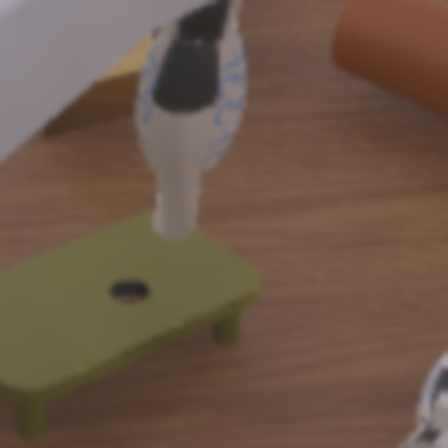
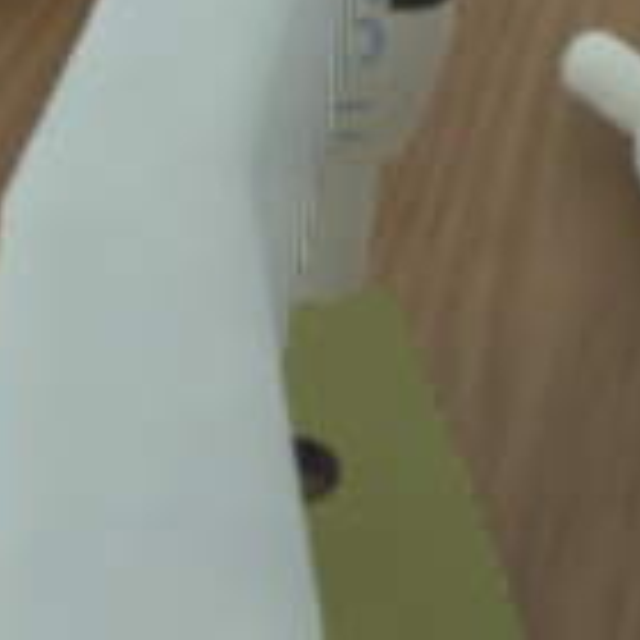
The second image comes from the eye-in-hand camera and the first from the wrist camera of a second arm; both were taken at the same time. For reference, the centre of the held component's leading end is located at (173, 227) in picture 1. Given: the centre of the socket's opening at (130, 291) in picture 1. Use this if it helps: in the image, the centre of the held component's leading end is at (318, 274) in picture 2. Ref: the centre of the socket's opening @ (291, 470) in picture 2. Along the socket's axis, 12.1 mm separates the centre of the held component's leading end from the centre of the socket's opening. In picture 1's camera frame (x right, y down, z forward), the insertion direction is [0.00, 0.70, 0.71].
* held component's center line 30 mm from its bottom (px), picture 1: (195, 70)
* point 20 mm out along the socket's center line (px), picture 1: (131, 189)
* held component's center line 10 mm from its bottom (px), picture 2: (332, 159)
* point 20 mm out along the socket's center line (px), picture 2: (285, 244)
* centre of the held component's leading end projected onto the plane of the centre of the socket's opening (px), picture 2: (321, 405)
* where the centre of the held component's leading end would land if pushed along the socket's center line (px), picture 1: (171, 288)
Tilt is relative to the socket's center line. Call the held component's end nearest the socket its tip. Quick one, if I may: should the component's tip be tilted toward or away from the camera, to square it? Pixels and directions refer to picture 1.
Toward
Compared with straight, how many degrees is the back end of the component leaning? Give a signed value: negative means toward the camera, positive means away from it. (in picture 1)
-5°
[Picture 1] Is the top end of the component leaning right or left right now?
Right
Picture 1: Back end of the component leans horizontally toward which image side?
Right
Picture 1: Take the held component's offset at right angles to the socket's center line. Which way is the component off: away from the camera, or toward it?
away
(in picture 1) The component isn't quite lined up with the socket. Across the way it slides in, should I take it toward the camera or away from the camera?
toward
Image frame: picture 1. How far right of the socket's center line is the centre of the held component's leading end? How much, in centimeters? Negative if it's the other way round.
0.71
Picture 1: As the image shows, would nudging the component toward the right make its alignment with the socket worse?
Yes
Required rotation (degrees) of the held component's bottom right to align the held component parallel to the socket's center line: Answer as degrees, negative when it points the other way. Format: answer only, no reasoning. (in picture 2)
7
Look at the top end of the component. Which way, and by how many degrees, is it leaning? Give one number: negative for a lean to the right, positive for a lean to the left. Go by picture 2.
-7°
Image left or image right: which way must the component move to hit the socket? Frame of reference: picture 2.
Image left
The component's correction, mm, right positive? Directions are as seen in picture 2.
-2.3 mm
